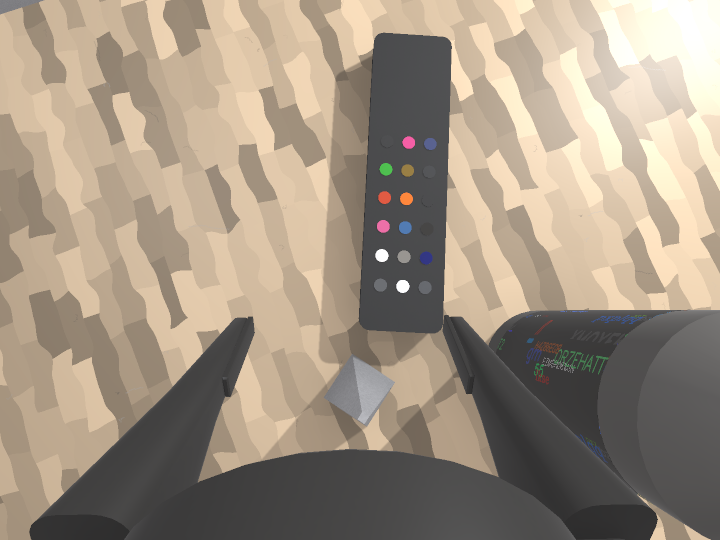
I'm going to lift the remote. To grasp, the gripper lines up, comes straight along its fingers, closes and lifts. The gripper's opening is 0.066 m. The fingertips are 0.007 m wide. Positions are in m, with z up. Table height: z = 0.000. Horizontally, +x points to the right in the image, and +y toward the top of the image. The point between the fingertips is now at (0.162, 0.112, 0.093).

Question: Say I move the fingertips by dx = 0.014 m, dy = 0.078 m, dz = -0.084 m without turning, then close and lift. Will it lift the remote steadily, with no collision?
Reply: No

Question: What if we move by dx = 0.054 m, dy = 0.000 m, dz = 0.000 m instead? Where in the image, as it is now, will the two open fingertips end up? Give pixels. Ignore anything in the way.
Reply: (408, 324) and (593, 322)

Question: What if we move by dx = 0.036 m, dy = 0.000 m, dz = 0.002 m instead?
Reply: (358, 324) and (548, 323)

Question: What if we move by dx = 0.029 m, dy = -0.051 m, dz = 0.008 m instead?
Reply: (336, 486) and (542, 482)

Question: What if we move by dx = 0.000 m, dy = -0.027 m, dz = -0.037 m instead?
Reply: (272, 385) and (424, 383)

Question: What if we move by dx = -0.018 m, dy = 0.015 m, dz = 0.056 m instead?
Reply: (111, 260) and (419, 259)

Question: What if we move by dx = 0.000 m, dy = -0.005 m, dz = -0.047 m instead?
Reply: (277, 331) and (420, 330)

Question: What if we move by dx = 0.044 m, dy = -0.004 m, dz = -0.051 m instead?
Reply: (371, 329) and (509, 328)

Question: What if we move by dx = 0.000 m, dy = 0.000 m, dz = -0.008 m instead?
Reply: (258, 323) and (438, 322)
